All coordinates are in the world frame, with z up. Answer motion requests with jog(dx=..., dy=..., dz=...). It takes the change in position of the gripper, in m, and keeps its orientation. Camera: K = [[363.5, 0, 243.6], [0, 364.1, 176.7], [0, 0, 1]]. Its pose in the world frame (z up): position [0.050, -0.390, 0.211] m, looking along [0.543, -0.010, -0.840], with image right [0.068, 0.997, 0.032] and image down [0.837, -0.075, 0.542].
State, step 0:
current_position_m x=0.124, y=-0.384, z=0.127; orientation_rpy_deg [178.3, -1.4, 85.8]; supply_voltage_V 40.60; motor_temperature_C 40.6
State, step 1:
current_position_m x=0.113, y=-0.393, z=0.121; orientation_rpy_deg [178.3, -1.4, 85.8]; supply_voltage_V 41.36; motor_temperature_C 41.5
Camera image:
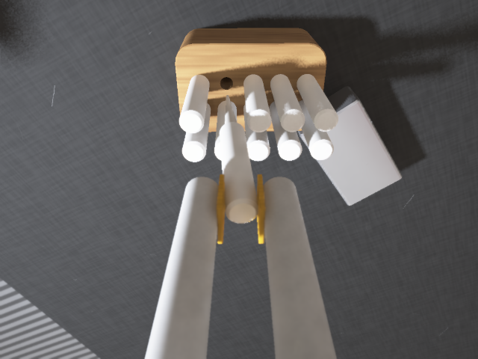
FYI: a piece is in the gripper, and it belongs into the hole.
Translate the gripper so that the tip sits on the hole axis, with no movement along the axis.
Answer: jog(dx=0.000, dy=-0.001, dz=0.000)
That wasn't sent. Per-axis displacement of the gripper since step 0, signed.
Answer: x=-0.011, y=-0.009, z=-0.006
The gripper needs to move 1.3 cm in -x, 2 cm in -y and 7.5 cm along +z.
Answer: jog(dx=-0.013, dy=-0.020, dz=0.075)
